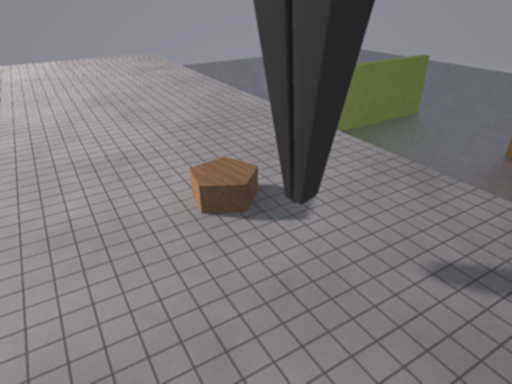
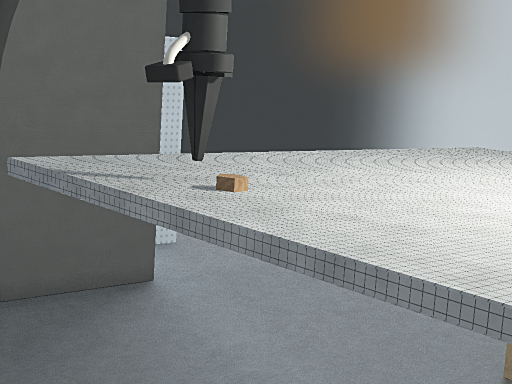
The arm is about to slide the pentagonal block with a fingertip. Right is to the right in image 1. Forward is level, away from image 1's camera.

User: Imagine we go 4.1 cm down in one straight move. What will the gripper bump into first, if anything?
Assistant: The table
